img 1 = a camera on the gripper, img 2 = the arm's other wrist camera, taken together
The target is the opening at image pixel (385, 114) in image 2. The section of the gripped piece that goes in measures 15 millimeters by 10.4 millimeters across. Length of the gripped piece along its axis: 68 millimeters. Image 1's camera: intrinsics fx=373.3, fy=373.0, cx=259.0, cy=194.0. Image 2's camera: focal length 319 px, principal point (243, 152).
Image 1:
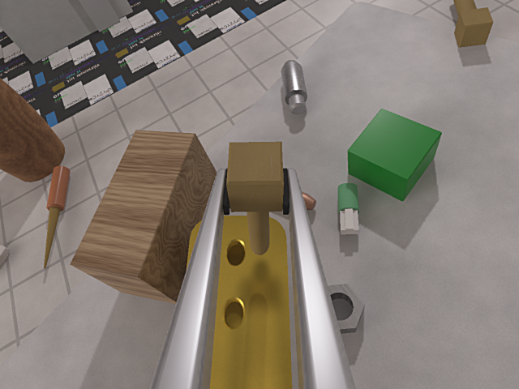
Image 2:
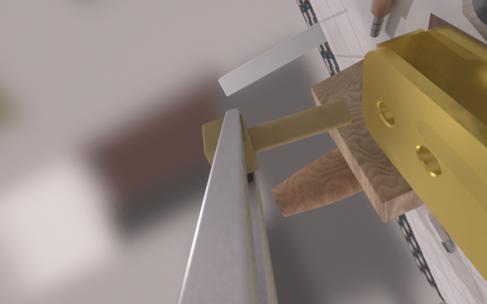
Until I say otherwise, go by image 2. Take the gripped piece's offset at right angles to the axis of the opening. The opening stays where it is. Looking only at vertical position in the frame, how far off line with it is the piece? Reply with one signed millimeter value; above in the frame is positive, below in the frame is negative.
+8 mm
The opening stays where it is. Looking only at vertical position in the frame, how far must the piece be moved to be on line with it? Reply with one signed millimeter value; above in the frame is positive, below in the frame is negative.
-8 mm
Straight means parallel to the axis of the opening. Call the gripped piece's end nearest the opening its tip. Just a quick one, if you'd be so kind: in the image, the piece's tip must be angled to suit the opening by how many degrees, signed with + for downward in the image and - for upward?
-2°
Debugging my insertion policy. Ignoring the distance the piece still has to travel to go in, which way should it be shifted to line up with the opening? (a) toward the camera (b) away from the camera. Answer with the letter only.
b
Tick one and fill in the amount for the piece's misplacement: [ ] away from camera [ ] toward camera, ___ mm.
Toward camera, 13 mm
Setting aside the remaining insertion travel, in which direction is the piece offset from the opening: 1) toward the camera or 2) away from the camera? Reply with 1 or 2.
1
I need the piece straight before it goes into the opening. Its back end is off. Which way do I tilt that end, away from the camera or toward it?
Toward the camera.
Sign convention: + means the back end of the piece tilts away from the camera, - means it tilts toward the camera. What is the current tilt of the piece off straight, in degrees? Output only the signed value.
+3
